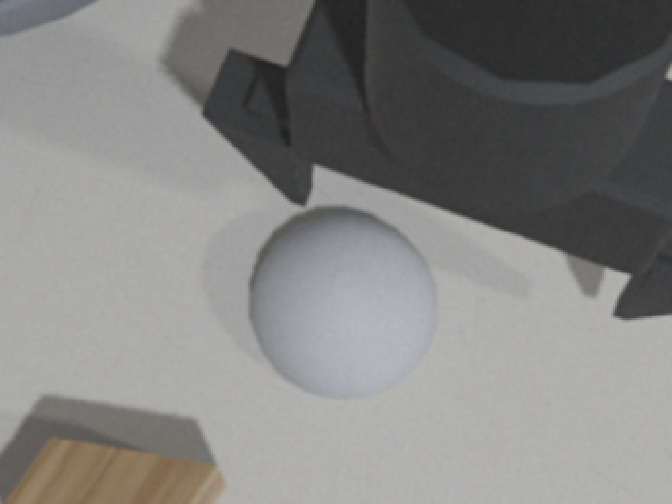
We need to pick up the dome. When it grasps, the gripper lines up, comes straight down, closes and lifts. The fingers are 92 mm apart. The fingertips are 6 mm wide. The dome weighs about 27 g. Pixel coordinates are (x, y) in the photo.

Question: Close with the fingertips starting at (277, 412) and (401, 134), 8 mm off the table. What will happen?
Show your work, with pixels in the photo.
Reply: Way in: clear.
The fingers overlap it by 19 mm from their tips.
Width at the pads: 52 mm
Once gripped, the pads press on it about 25° from head-on.
Weight: about 27 g
Center of mass: (344, 298), 5 mm horizontally from the middle of where it's gripped
The pads can hold that.
Answer: It's held firmly, and lifts cleanly.
